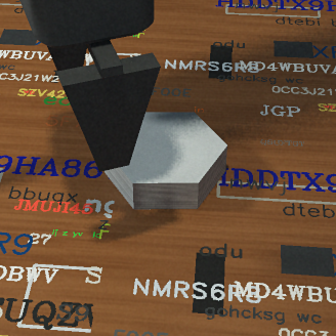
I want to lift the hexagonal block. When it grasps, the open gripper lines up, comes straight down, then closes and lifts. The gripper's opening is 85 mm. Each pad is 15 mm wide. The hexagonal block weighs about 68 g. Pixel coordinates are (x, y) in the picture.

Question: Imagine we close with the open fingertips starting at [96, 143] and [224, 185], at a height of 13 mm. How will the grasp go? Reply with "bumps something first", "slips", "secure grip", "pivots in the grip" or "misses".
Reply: secure grip
